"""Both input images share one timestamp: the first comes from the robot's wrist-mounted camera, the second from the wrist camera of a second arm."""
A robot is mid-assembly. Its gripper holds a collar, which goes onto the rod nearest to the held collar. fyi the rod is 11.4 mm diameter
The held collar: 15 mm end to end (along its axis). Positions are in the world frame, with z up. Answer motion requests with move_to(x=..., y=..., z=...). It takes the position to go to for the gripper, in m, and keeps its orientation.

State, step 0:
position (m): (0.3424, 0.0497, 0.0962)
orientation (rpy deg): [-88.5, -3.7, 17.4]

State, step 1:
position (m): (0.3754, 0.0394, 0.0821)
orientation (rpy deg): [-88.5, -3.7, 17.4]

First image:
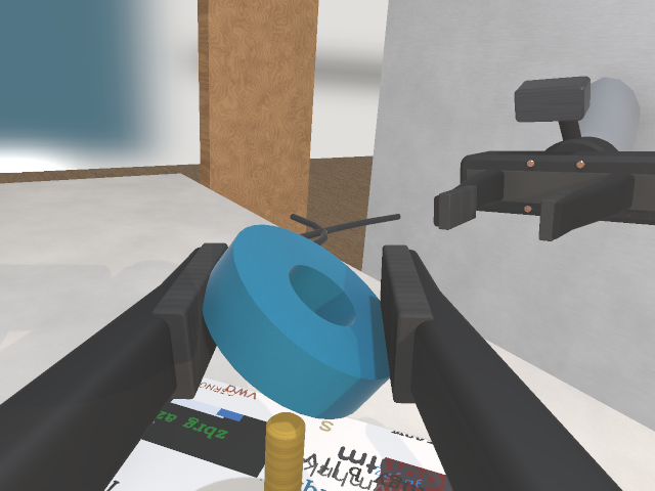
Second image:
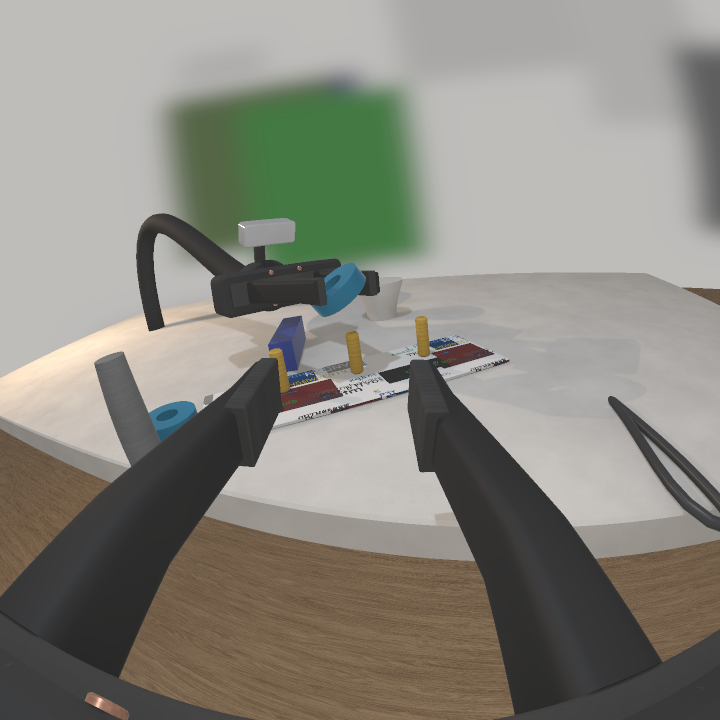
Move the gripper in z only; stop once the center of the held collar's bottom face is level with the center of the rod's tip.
move_to(x=0.3754, y=0.0394, z=0.0499)
